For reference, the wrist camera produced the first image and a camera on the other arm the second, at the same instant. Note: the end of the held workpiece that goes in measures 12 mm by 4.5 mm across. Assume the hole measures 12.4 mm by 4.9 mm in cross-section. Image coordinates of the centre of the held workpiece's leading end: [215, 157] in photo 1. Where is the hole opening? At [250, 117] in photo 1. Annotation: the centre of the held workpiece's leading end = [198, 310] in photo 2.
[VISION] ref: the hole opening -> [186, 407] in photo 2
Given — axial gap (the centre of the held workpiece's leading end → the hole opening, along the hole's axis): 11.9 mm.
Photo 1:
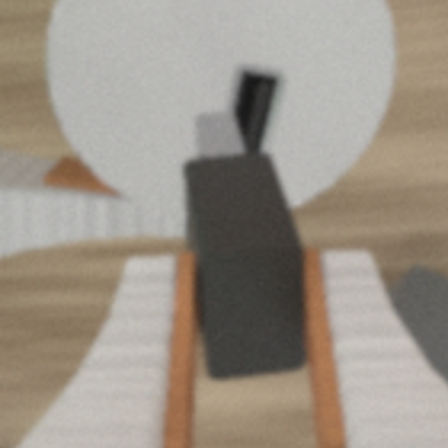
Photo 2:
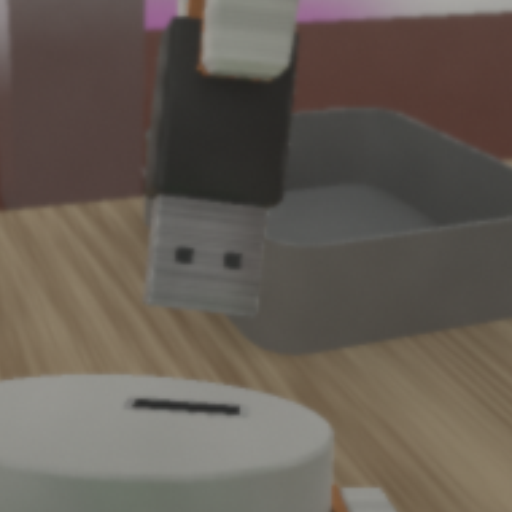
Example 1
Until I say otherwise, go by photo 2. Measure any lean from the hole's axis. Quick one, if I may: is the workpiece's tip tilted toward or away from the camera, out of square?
Toward
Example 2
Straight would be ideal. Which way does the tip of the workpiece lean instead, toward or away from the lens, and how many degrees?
Toward the lens, 6°
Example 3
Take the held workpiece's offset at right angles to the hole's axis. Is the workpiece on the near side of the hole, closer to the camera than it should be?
Yes
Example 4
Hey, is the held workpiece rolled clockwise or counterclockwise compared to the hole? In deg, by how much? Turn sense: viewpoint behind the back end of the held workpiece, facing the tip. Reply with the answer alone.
Counterclockwise, 14°
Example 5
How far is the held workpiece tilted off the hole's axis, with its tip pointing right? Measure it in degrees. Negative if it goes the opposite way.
-3
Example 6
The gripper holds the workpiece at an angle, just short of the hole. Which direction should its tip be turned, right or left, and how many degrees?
Right, 3 degrees
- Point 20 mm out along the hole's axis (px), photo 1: [261, 184]
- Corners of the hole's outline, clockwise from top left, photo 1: [242, 69], [279, 76], [258, 163], [222, 157]
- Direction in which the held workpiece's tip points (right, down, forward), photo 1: [-0.15, -0.34, 0.93]
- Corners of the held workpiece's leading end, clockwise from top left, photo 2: [142, 304], [247, 315], [257, 316], [147, 305]
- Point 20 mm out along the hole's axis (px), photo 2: [193, 234]
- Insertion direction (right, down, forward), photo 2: [-0.04, 1.00, 0.08]
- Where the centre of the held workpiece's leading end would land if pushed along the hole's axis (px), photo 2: [194, 417]
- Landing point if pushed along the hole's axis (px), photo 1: [212, 119]
